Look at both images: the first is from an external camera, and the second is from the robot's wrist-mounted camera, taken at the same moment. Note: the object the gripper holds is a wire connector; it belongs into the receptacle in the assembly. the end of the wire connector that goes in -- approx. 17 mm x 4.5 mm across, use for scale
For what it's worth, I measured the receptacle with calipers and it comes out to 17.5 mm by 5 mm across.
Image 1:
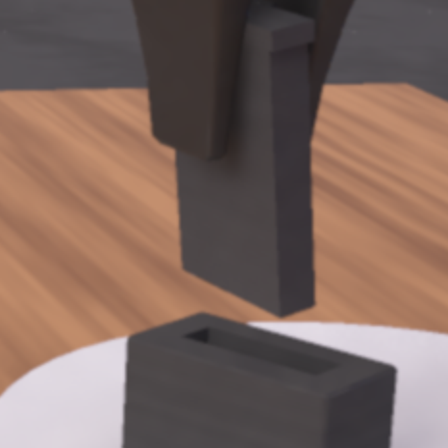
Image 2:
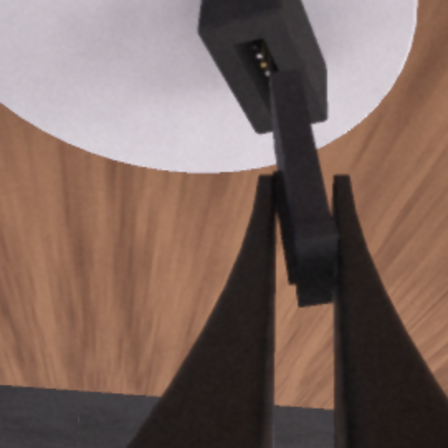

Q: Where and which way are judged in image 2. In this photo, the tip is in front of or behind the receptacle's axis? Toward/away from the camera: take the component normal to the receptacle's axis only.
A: In front
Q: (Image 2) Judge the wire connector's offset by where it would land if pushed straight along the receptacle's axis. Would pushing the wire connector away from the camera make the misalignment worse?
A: No
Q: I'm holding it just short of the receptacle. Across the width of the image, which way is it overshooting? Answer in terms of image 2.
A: To the right.
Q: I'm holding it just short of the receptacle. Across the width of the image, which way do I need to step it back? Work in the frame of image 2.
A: To the left.
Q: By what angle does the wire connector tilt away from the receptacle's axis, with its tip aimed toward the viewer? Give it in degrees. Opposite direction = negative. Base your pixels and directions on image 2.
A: -2
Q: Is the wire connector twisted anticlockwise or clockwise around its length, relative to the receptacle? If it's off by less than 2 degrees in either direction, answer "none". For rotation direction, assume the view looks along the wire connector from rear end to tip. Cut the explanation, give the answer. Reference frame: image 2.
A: Clockwise
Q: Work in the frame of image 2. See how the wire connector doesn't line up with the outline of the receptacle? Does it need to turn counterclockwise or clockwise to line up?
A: counterclockwise
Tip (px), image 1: [247, 289]
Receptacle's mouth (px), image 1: [260, 350]
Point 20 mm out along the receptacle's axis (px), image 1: [273, 162]
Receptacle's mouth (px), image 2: [267, 80]
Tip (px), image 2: [285, 110]
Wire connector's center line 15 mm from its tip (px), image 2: [300, 186]
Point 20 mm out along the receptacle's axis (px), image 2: [263, 180]
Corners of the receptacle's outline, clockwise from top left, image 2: [233, 45], [263, 37], [298, 111], [271, 117]
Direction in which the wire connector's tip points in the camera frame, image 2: [-0.15, -0.83, 0.54]
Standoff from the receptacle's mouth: 0.72 cm
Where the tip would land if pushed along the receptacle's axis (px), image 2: [286, 76]
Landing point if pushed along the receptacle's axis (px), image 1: [242, 357]
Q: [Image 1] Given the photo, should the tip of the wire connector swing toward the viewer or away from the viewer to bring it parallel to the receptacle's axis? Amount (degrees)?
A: 7 degrees toward
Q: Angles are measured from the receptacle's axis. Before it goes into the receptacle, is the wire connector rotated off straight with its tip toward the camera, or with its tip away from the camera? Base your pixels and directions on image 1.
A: It's rotated with its tip away from the camera.
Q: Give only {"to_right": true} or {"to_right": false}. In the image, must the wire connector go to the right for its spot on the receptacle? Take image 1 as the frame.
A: {"to_right": true}
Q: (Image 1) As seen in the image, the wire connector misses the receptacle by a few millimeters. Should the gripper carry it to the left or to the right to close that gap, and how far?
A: To the right, 1.8 mm
